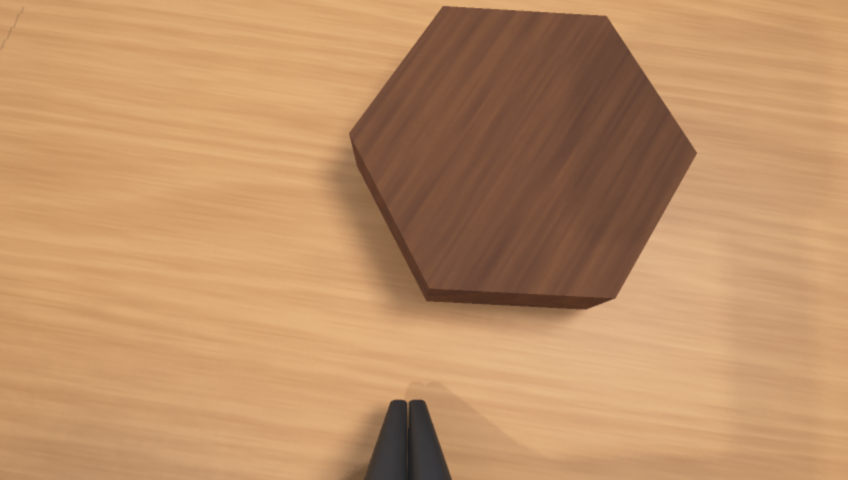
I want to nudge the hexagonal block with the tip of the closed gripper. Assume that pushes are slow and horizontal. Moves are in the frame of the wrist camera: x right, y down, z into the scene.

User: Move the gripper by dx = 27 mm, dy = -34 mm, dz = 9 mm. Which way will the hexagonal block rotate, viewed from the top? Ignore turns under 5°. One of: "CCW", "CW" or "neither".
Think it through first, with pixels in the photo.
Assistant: The push goes from (407, 415) to (522, 261).
In the photo, it goes mostly up.
The center of mass is at (515, 160). Projected to the push's height, it's at (512, 166).
The push's line passes right of the center of mass.
Pushing up, right of the center of mass, turns it counterclockwise.
Answer: CCW

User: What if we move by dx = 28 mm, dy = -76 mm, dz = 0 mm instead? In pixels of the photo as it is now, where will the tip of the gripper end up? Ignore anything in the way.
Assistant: (531, 76)

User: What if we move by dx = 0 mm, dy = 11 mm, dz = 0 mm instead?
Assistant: (407, 465)
